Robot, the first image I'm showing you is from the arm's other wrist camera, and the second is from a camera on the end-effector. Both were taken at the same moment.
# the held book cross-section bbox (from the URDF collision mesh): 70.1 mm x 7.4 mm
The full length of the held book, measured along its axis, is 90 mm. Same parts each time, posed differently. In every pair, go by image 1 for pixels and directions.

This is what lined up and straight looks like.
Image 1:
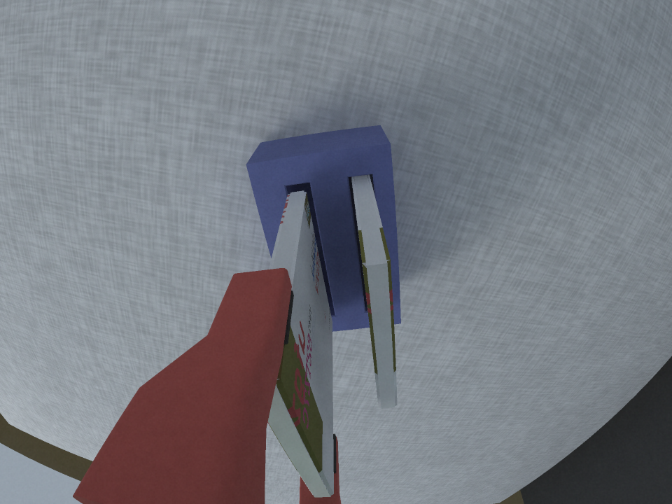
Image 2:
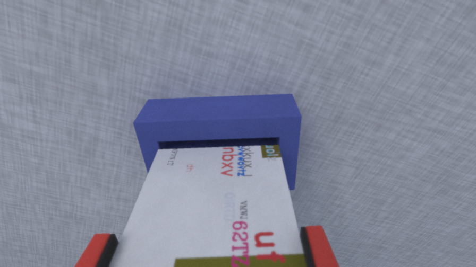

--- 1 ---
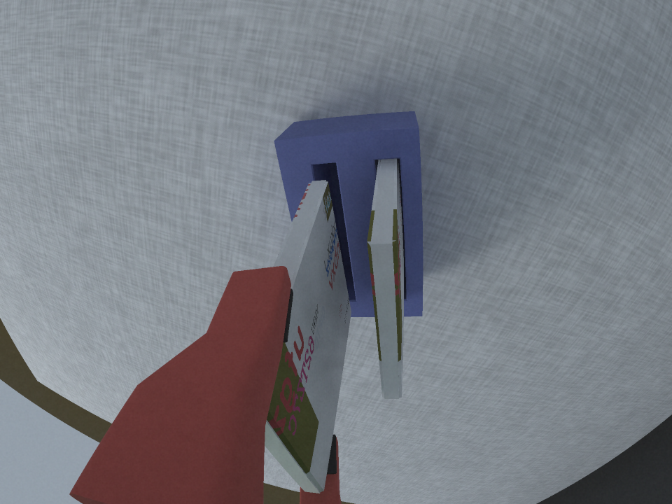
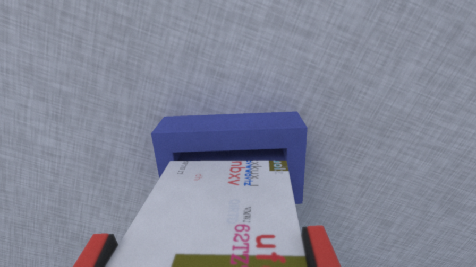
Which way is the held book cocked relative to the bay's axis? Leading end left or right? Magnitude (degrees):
Left, 2°
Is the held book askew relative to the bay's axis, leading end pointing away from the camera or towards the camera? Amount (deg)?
Towards, 4°
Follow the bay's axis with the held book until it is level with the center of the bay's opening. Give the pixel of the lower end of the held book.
(336, 242)

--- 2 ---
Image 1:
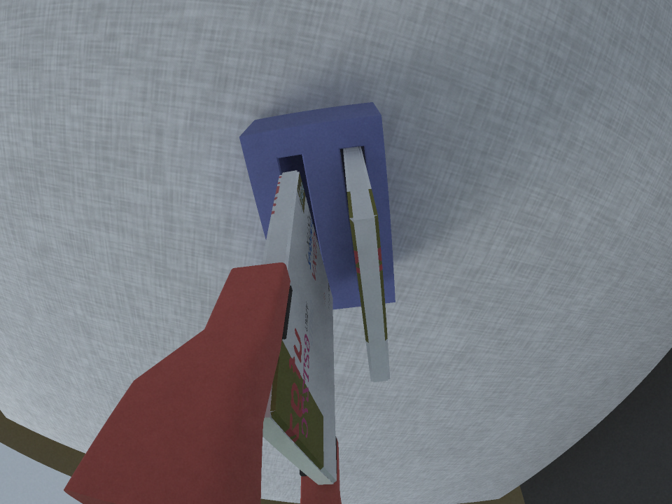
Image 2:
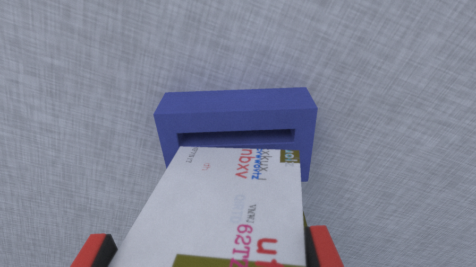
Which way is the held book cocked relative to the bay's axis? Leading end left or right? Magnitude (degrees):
Left, 2°
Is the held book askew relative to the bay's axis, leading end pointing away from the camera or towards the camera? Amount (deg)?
Towards, 9°
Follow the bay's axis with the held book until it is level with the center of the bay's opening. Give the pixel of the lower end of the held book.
(310, 229)

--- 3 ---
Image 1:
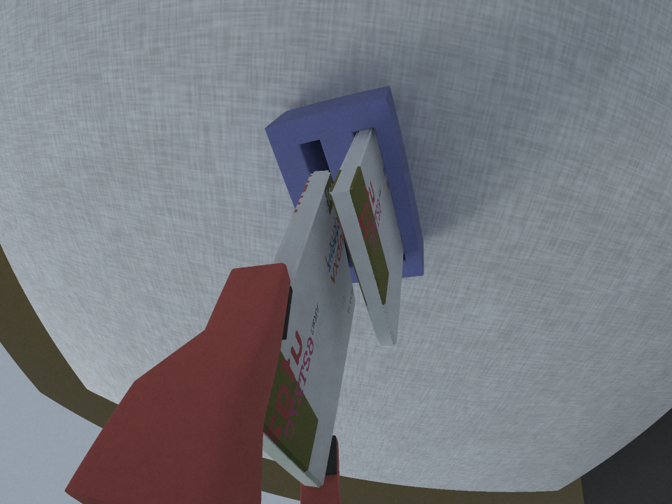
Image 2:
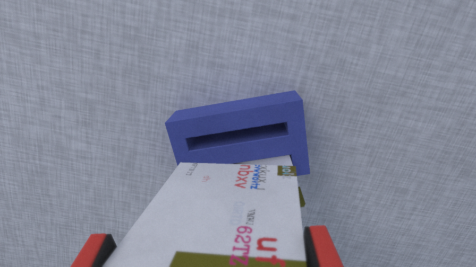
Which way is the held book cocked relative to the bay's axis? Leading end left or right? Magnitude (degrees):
Left, 3°
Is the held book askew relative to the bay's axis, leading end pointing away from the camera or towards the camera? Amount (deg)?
Towards, 6°
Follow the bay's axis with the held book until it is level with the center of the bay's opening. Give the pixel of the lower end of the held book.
(348, 207)
